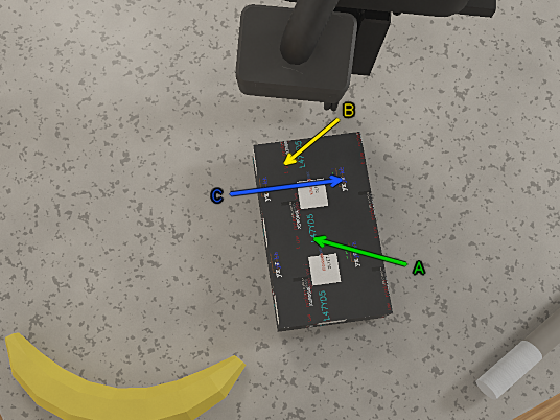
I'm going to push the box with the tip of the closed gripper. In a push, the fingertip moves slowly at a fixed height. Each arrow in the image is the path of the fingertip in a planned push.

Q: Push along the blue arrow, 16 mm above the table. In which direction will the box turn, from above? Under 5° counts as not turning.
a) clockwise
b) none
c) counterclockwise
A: a

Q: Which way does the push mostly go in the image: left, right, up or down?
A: right

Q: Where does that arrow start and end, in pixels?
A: From (231, 194) to (340, 180)
